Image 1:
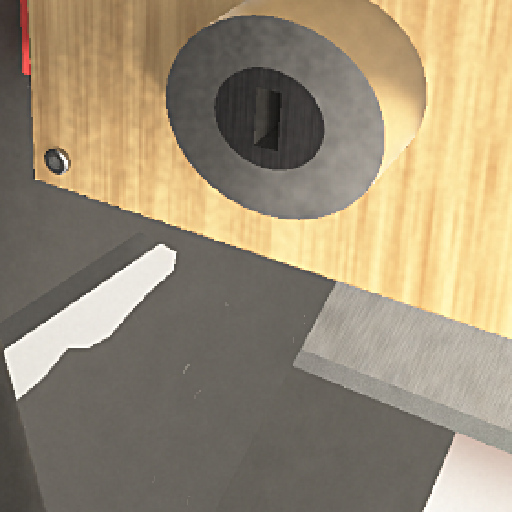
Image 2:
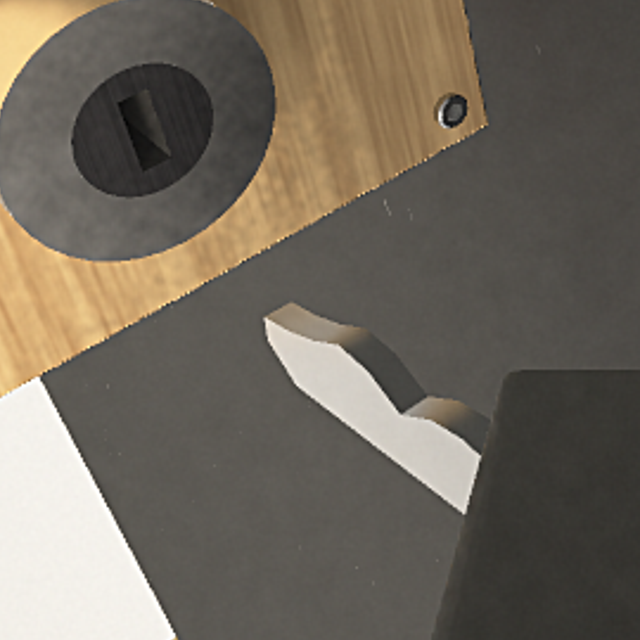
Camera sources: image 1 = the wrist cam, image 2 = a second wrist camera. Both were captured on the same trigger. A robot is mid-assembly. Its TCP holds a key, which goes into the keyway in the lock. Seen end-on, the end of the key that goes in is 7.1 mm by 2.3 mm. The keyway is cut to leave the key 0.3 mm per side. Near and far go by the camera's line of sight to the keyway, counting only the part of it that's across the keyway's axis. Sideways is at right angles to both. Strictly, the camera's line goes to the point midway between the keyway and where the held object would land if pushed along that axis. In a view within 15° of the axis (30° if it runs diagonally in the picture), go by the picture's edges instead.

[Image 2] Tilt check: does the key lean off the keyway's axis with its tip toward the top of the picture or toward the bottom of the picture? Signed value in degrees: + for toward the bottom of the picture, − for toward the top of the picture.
4

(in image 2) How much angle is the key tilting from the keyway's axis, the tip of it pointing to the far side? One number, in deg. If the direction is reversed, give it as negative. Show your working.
If it were straight, the key would be seen about 42° from end-on
It's seen about 45° from end-on
Its tail end leans 45 - 42 = 3° to the far side, so its tip points to the near side
So: -3

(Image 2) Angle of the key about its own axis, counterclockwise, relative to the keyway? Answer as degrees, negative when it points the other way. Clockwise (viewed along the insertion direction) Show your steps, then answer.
Across its tip, its midline runs from (266, 328) to (293, 313)
Matched to the keyway, that would run from (266, 330) to (293, 312)
So it's rolled about 7° clockwise
So: -7

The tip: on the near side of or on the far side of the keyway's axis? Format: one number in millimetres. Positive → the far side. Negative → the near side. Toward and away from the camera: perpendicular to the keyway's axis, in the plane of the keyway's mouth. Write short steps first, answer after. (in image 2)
Image 2: tip at (279, 321), keyway at (144, 130)
Image 1: tip at (163, 256), keyway at (267, 119)
Let g be the gap along the axis, d the offset away from image 2's camera, and s the offset downward in image 2
s ≈ 4.3 mm
In image 2 it looks 16.2 mm out along the axis: 0.53 g + 0.84 d - 0.03 s = 16.2
In image 1 it looks 15.6 mm out along the axis: 0.55 g - 0.4 d - 0.74 s = 15.6
Solving: g = 33.1 mm, d = -1.4 mm
So: -1.4
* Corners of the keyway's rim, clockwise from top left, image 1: (256, 87), (281, 92), (277, 151), (253, 144)
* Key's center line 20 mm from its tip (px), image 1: (23, 353)
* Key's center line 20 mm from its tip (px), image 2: (460, 452)
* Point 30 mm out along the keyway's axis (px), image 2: (312, 269)
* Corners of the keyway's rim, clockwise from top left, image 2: (116, 102), (147, 88), (171, 157), (142, 171)
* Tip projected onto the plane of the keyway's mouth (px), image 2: (98, 156)
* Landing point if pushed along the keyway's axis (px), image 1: (306, 126)
